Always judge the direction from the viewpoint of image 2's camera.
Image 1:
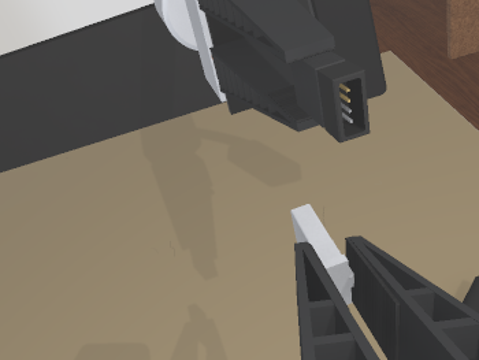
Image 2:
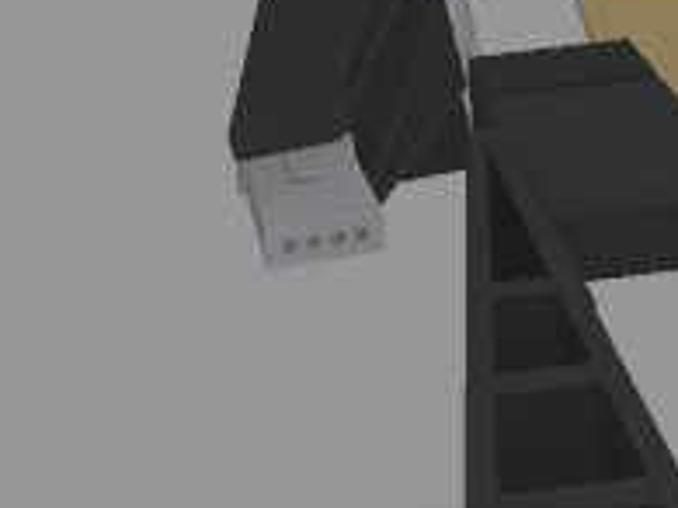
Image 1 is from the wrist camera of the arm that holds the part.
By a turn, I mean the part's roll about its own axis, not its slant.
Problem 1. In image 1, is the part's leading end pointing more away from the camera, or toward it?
away
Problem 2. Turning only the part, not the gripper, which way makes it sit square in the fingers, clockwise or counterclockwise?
counterclockwise
